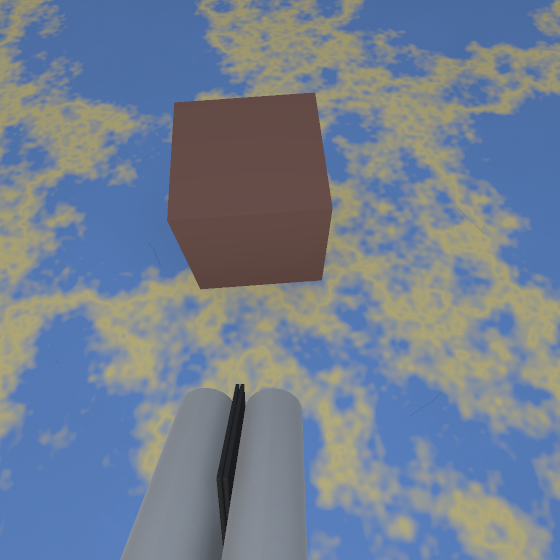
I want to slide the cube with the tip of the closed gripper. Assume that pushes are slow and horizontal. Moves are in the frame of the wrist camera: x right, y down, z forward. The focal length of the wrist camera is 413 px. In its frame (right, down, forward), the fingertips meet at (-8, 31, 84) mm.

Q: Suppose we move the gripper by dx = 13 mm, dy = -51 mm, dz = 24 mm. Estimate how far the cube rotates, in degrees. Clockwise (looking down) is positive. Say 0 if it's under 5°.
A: -8

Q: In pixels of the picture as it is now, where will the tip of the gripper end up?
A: (299, 202)

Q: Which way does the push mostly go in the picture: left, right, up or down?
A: up

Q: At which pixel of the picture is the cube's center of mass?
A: (253, 198)

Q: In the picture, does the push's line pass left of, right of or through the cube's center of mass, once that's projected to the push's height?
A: Right of it

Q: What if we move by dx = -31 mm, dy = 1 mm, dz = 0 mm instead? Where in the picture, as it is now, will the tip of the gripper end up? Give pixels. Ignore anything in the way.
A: (90, 437)
